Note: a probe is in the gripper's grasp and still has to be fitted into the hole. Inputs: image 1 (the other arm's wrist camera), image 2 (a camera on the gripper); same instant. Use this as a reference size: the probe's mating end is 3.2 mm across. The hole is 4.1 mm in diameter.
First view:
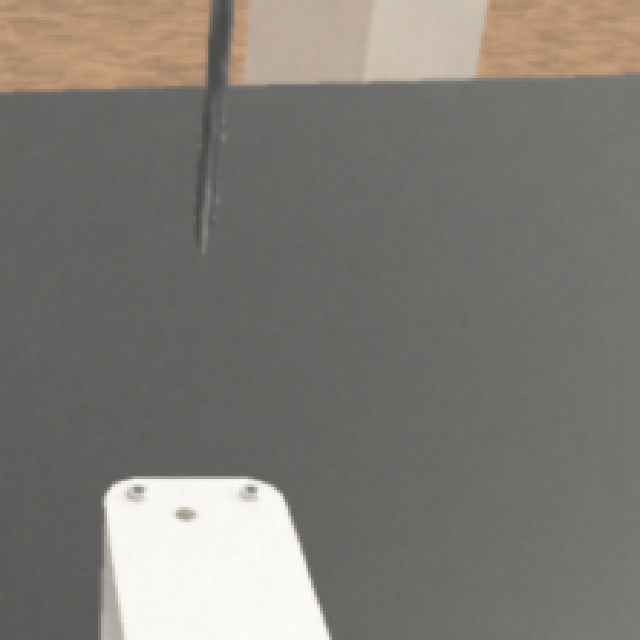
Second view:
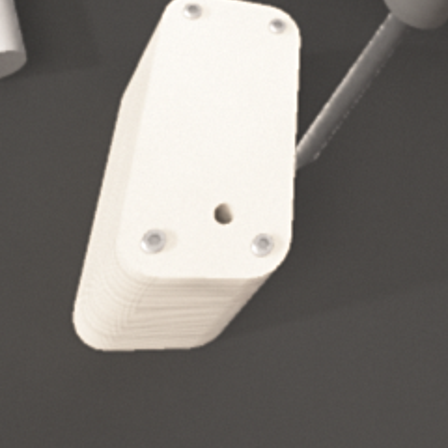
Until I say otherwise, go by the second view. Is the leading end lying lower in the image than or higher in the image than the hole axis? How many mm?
Lower, 11.3 mm

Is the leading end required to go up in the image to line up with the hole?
Yes

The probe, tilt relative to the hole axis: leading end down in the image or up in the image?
Down
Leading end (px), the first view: [201, 253]
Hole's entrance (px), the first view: [185, 514]
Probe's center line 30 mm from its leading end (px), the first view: [219, 47]
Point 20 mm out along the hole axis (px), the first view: [193, 404]
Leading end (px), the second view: [294, 169]
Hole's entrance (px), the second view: [224, 213]
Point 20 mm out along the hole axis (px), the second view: [262, 161]
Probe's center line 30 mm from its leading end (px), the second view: [378, 50]
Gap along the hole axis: 39.4 mm
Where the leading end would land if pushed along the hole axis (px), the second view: [209, 278]
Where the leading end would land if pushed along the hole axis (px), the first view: [185, 477]

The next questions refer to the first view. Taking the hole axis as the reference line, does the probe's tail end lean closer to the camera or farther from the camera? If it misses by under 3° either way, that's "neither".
neither
